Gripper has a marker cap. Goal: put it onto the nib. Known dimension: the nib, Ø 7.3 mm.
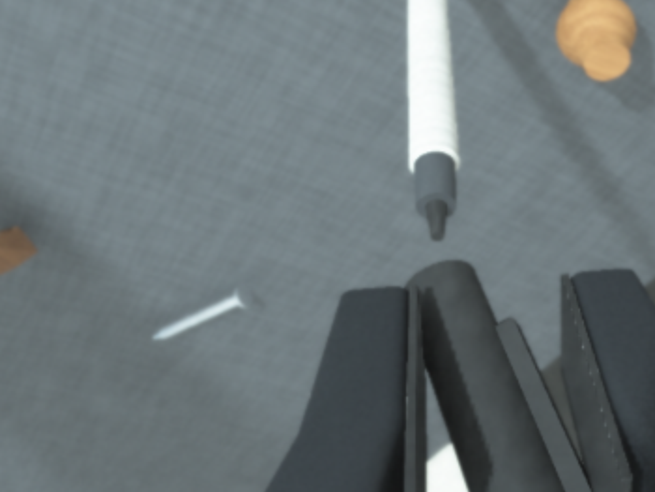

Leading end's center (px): (438, 282)
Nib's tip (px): (437, 237)
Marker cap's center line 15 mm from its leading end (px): (477, 384)
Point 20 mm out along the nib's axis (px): (442, 354)
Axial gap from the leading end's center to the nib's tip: 12.6 mm
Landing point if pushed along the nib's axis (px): (435, 212)
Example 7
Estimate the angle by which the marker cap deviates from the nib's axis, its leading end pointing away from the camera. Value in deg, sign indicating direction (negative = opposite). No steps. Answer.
-5
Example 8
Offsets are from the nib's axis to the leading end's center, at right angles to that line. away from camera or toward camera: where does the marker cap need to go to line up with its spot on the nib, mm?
away from camera, 5.5 mm
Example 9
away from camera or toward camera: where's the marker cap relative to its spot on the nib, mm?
toward camera, 5.5 mm
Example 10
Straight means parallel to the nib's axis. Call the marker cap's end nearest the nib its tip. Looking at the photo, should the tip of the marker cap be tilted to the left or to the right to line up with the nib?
To the right.
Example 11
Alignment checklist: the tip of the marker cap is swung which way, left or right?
left
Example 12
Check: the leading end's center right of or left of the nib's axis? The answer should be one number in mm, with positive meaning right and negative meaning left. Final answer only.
-0.2
